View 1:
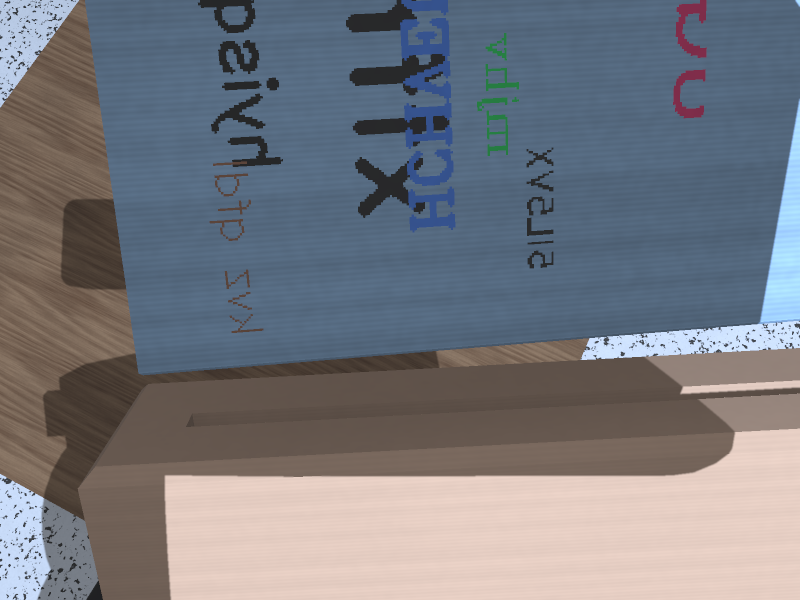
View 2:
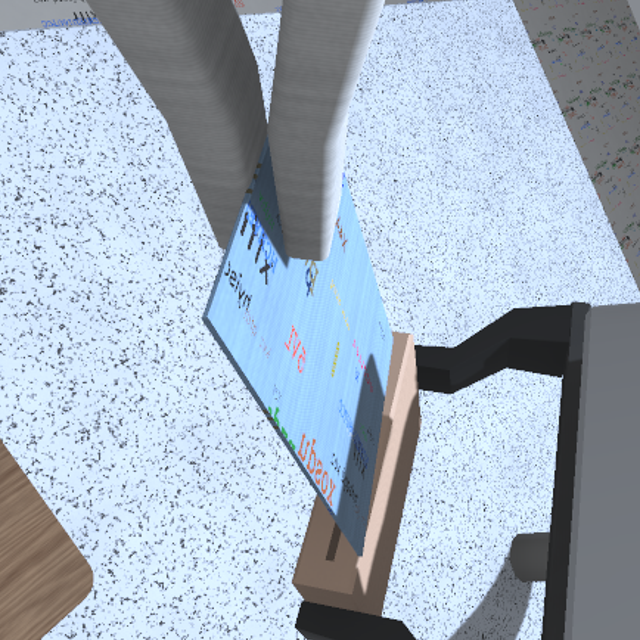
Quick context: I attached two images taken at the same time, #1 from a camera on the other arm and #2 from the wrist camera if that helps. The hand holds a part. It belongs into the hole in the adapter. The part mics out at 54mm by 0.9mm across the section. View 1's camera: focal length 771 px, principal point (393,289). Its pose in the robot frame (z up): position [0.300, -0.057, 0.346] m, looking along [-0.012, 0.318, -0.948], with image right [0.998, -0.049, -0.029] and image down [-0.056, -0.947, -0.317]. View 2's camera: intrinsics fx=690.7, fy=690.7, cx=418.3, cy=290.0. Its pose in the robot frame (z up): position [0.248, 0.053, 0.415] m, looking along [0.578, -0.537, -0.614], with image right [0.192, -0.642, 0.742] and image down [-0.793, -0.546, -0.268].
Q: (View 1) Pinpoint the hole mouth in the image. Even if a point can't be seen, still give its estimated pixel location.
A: (579,398)

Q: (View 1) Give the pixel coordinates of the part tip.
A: (595,336)

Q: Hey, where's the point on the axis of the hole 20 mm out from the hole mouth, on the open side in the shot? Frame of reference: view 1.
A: (587,108)

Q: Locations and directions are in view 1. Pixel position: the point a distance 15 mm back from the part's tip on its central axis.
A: (598,80)

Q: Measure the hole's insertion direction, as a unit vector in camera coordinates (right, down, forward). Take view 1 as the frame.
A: [0.06, 0.94, 0.34]

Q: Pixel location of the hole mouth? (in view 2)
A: (359,444)

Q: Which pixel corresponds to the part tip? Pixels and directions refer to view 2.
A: (377,437)

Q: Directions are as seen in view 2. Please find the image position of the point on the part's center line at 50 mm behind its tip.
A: (326,310)

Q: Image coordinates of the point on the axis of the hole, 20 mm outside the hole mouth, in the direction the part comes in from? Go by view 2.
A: (349,406)

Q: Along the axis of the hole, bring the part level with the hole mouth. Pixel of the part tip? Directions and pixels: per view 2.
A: (380,449)

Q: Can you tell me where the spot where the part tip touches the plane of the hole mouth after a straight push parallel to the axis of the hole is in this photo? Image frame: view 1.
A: (591,438)

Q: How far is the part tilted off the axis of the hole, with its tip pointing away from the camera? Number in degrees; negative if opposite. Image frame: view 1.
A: -5.2

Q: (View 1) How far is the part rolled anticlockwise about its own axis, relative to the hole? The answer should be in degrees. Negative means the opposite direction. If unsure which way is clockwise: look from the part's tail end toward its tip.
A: +5.5

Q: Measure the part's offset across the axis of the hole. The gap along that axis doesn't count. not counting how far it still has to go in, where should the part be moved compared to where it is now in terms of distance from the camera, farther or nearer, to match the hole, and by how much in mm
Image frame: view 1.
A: farther, 5.2 mm

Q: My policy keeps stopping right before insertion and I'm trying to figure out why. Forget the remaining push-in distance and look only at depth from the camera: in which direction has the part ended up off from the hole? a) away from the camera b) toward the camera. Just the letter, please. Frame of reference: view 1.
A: b

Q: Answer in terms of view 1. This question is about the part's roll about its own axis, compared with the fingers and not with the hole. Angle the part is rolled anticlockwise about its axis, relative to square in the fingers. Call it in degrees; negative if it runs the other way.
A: -0.4

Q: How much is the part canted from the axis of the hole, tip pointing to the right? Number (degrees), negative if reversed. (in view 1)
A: +1.1

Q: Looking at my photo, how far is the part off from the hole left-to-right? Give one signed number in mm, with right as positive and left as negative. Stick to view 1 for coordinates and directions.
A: +0.9 mm

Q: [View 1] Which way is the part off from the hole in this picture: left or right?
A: right

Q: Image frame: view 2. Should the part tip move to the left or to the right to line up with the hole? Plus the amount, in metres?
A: Left, 0.0045 m

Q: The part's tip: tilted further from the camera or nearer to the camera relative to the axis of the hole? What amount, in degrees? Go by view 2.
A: Nearer, 2.6°

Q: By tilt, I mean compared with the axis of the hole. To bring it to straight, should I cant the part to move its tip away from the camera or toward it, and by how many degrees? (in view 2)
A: Tip away from the camera, 2.6°
